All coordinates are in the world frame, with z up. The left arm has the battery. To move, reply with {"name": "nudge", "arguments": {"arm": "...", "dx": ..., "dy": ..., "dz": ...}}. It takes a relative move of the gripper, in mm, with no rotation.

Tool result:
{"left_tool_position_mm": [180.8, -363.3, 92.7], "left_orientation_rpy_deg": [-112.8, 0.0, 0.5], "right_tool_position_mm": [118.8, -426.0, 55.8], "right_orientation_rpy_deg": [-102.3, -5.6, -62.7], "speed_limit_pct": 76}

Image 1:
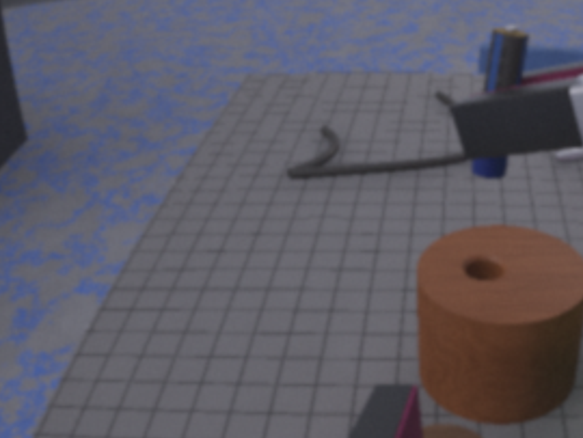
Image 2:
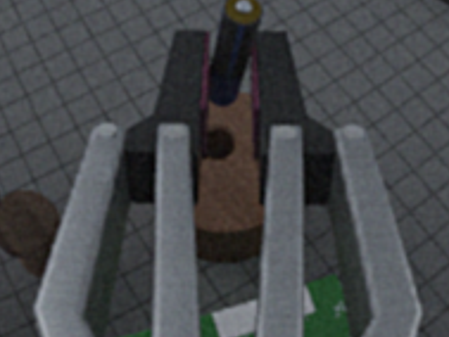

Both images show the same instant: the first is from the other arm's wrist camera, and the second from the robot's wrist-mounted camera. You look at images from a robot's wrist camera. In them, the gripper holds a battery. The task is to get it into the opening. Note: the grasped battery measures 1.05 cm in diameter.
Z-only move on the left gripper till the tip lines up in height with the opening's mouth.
{"name": "nudge", "arguments": {"arm": "left", "dx": 0.0, "dy": 0.0, "dz": -32.9}}
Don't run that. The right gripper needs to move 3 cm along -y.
{"name": "nudge", "arguments": {"arm": "right", "dx": 0.0, "dy": -30.0, "dz": 0.0}}
